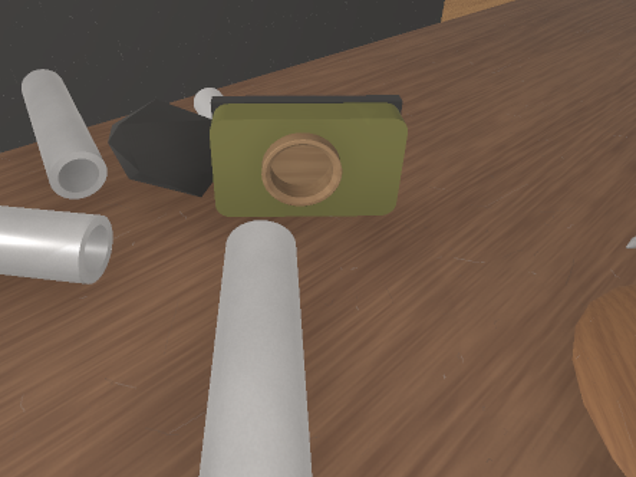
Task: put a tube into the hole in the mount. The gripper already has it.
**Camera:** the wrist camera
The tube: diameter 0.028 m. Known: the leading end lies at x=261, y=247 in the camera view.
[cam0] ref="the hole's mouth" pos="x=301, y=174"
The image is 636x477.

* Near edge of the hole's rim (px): x=301, y=147
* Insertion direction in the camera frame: [-0.02, -0.50, 0.87]
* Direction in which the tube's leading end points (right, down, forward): [-0.02, -0.50, 0.86]
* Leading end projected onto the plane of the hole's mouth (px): x=262, y=197
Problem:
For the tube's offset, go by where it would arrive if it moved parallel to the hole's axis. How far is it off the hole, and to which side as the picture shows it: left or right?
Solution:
18 mm to the left
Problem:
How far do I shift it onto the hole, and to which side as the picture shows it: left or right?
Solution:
18 mm to the right
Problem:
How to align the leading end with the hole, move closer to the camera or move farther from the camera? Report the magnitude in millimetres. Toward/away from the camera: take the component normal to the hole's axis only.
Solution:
12 mm closer
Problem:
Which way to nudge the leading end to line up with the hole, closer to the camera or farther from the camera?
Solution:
Closer
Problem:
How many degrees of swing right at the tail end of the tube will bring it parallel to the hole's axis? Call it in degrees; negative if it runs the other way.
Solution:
0
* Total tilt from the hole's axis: 0°
